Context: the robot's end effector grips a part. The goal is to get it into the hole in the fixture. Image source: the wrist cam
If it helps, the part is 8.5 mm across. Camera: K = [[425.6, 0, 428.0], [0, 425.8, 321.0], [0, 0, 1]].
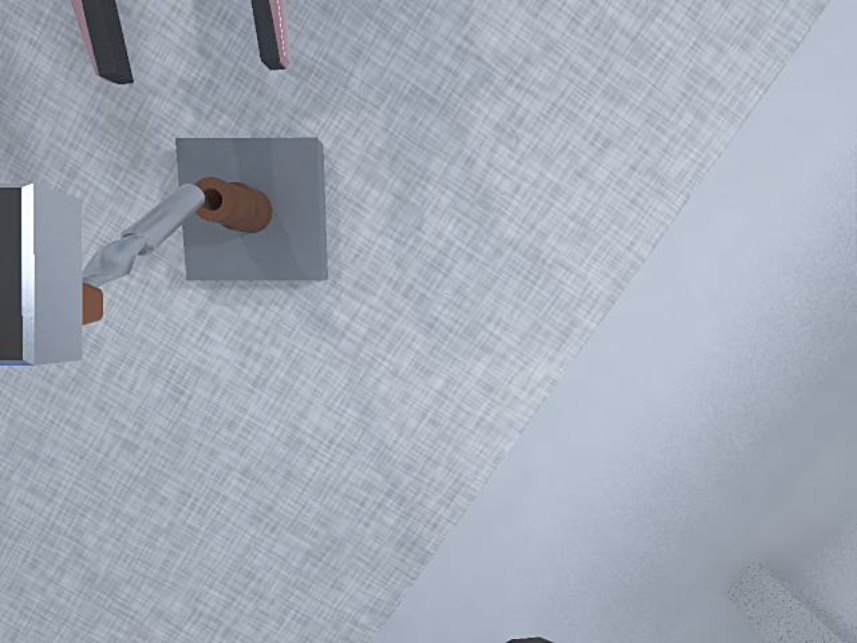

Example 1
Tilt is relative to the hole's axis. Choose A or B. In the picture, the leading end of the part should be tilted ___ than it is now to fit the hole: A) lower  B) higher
A
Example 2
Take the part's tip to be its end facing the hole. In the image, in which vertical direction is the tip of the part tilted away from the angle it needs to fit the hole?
Up
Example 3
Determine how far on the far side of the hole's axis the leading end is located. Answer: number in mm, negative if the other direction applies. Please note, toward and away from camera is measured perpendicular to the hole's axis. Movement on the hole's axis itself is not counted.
-4.2
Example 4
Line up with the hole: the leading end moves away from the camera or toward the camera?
away
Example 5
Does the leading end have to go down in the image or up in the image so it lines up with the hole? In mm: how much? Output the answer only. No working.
0.2 mm up
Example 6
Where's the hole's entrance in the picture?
[211, 199]
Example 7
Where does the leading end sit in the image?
[193, 194]
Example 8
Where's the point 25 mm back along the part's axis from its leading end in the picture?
[156, 226]
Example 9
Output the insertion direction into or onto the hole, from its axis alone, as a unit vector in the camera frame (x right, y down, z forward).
[0.00, -0.14, 0.99]
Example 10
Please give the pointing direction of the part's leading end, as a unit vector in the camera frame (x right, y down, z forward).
[0.00, -0.61, 0.79]
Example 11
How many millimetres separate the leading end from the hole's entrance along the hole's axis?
20.8 mm
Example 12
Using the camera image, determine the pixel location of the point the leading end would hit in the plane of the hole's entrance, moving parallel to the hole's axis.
[221, 203]
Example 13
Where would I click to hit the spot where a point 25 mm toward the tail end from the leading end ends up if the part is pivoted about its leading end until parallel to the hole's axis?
[146, 181]
